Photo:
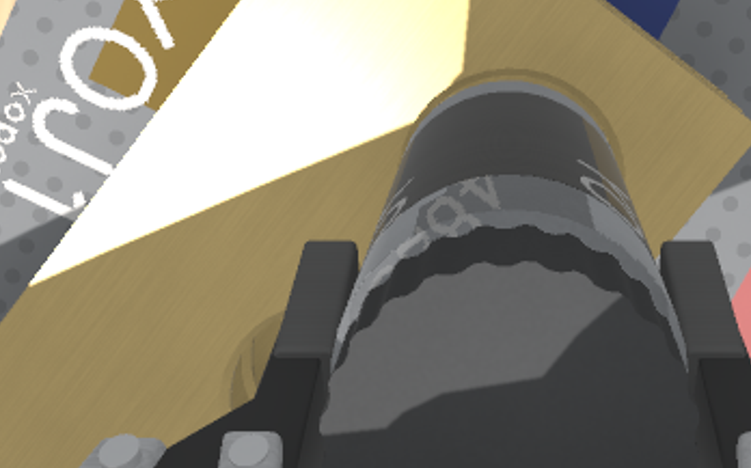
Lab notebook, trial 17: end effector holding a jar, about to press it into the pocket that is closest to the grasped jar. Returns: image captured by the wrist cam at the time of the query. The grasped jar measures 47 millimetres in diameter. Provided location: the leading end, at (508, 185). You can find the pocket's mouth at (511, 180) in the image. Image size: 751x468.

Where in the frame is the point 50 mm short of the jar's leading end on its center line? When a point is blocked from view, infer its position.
(509, 279)
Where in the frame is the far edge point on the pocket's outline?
(512, 279)
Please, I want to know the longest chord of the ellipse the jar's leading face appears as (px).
198 px
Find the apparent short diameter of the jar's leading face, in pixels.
190 px
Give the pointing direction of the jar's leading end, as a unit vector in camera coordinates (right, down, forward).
[0.00, -0.14, 0.99]
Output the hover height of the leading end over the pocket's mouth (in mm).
14 mm
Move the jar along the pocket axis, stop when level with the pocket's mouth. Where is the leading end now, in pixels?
(508, 166)
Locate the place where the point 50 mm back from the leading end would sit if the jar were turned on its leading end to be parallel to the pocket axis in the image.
(509, 279)
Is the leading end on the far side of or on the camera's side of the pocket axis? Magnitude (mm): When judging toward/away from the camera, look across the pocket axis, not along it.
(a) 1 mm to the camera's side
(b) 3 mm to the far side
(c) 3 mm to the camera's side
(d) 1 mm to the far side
c
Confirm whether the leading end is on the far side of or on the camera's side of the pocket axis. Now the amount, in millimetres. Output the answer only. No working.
Camera's side, 3 mm
